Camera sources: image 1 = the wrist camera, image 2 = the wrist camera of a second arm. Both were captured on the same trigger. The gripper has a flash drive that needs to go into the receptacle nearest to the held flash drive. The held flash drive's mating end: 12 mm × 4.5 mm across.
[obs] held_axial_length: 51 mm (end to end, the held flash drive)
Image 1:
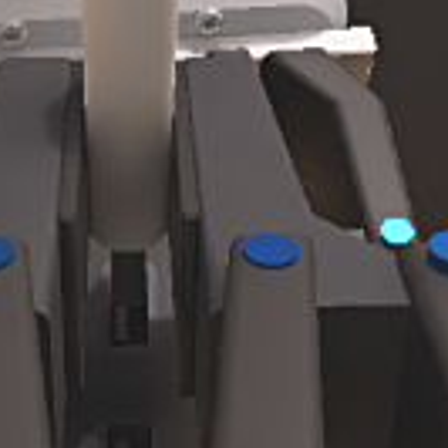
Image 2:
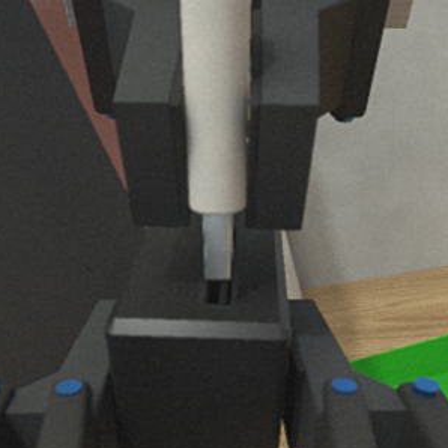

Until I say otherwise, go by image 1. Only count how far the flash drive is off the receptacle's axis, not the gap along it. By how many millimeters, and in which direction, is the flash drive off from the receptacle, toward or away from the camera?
1 mm away from the camera
